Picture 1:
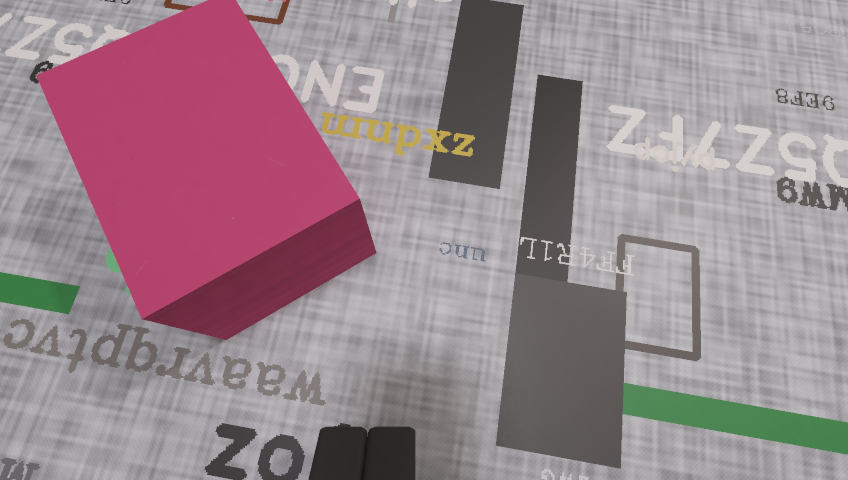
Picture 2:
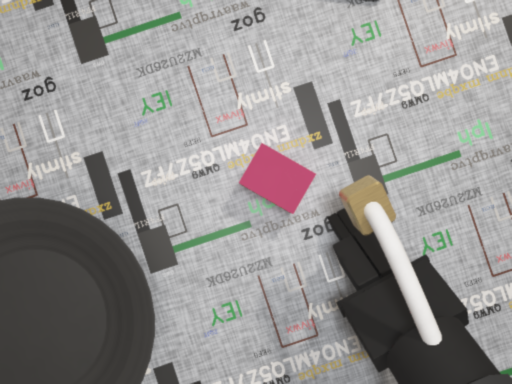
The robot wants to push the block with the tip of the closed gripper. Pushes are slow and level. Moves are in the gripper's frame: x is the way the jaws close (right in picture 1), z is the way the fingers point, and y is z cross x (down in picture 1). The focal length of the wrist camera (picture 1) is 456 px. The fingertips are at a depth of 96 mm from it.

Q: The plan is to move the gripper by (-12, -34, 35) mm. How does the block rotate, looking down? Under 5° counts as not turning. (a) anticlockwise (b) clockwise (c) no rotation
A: a

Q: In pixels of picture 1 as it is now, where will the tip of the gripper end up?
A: (330, 237)

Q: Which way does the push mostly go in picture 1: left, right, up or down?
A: up

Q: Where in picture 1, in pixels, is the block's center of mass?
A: (228, 175)
